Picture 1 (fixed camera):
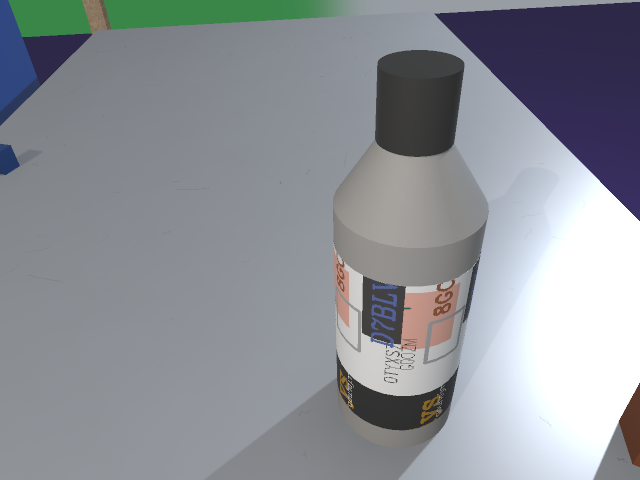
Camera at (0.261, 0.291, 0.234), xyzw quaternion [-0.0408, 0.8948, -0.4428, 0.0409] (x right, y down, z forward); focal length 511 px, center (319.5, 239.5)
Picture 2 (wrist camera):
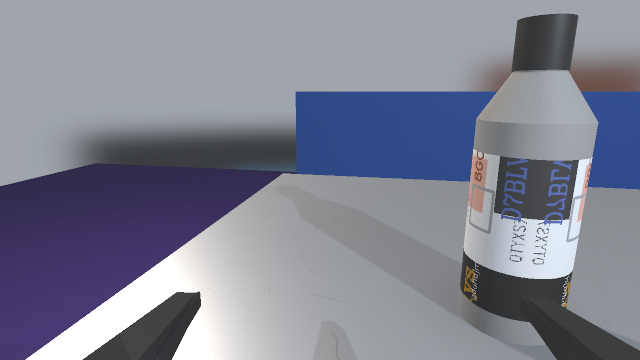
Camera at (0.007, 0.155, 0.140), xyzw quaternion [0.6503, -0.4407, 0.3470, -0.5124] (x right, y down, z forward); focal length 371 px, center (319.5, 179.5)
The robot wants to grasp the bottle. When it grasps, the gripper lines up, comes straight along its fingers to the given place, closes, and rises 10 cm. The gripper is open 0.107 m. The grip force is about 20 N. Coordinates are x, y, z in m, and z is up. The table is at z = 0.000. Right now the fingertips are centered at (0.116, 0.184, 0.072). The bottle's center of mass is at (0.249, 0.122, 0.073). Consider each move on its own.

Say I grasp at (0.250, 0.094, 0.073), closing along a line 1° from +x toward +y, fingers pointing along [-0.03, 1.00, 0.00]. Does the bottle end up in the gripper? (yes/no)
no

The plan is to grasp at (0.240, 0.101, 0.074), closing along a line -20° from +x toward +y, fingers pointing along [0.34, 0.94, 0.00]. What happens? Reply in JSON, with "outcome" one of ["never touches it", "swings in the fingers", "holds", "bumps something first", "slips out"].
{"outcome": "slips out"}

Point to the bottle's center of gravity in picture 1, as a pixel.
(401, 296)

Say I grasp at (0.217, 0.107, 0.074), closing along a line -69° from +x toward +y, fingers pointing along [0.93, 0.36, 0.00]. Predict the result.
The fingers miss it, and close on air.

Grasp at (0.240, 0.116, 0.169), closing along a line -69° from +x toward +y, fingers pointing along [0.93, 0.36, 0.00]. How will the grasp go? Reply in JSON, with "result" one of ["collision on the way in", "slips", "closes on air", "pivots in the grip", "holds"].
{"result": "slips"}

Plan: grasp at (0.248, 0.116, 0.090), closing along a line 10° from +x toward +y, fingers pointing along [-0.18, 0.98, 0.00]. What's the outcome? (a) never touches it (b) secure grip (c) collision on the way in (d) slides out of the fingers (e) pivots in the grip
b

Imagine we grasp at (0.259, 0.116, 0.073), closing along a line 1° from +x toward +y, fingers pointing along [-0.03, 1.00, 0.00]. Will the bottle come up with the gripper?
Yes

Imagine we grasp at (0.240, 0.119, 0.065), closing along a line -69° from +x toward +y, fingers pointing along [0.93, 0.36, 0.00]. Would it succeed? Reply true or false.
true

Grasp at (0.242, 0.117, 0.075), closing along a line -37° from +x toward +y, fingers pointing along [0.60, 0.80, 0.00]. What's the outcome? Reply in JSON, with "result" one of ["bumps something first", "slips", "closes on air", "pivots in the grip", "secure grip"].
{"result": "secure grip"}

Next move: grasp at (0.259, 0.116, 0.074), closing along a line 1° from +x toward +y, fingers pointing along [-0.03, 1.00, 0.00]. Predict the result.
It's held firmly, and lifts cleanly.

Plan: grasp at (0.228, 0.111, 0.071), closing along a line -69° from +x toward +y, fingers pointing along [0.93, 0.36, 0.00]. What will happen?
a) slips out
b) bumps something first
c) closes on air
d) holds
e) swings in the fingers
a

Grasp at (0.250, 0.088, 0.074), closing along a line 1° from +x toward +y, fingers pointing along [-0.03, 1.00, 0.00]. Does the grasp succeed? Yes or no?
No
